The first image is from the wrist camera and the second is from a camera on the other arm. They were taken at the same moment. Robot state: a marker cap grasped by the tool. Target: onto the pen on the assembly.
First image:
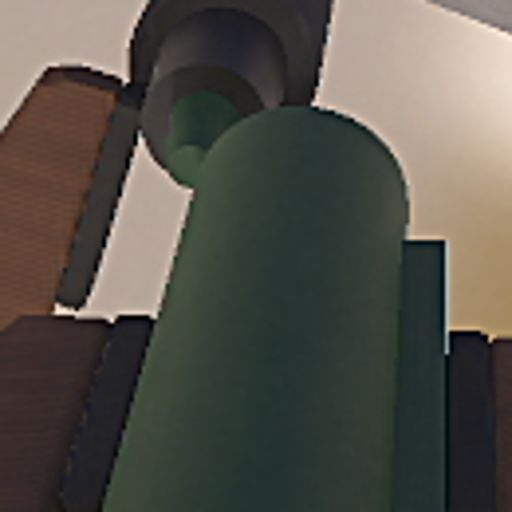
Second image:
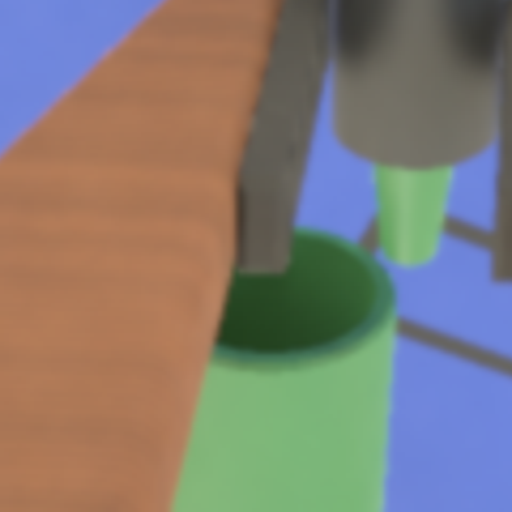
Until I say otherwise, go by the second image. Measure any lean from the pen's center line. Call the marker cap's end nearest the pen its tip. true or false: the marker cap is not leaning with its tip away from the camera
false

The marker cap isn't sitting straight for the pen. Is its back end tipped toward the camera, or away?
Toward

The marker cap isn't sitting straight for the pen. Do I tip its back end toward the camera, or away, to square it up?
Away

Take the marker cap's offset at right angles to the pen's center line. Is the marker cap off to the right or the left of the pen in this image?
The left

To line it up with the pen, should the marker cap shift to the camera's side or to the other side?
the camera's side
